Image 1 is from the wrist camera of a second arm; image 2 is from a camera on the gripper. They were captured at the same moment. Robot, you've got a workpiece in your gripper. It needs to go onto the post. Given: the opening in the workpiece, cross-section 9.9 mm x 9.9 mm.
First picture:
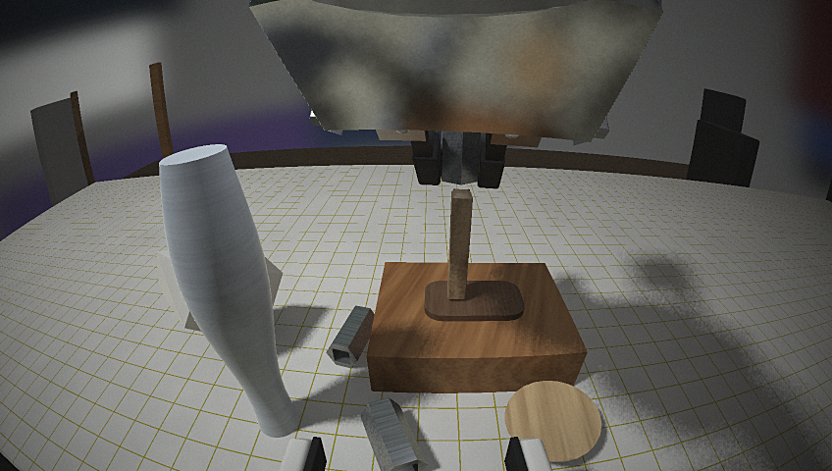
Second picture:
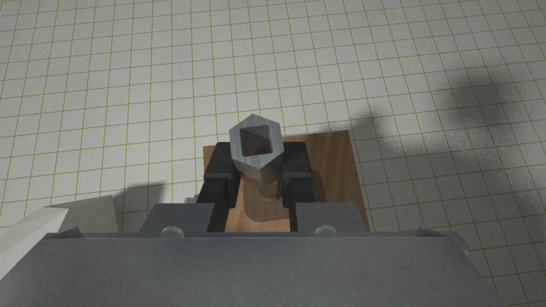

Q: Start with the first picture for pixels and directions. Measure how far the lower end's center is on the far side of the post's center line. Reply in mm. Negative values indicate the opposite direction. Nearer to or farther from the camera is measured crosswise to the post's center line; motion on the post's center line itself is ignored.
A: 0.6
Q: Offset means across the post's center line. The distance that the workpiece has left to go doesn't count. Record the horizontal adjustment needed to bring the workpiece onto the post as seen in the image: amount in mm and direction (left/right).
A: 1.8 mm right
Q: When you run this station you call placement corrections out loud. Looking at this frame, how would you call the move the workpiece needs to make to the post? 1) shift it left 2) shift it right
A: 2
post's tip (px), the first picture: [462, 191]
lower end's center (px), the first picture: [458, 178]
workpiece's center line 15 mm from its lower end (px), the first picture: [460, 147]
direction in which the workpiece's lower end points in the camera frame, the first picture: [0.00, 0.89, 0.46]
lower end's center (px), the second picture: [261, 168]
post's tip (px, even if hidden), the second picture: [265, 173]
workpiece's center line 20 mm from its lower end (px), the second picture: [258, 154]
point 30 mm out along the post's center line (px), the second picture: [263, 152]
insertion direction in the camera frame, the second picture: [0.01, 0.30, 0.95]
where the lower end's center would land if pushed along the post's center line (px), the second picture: [261, 172]
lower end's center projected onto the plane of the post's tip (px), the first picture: [458, 190]
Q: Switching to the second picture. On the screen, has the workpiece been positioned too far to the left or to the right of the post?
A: It has been positioned too far to the left.
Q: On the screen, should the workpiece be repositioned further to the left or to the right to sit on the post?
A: It should be repositioned further to the right.
